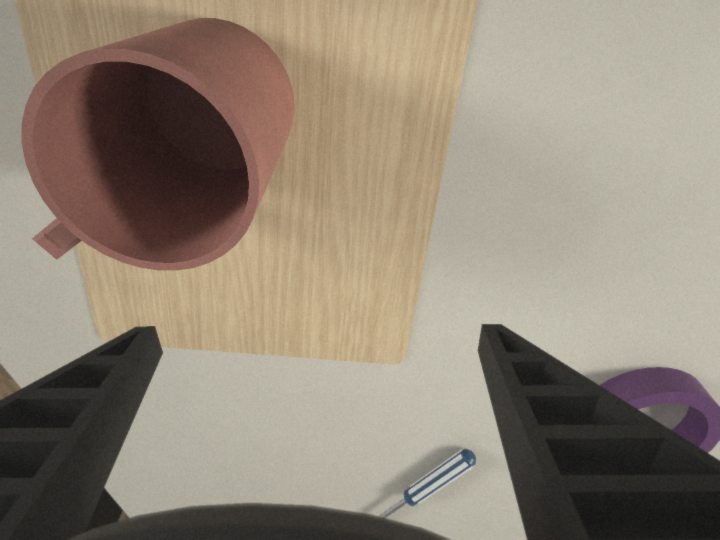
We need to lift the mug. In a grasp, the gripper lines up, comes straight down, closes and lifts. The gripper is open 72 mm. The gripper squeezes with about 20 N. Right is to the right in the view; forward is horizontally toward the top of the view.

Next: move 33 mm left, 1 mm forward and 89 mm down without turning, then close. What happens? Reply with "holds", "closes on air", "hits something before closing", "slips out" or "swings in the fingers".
holds

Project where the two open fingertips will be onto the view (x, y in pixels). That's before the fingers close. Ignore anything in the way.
(156, 184) and (345, 183)

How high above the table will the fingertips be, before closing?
86 mm
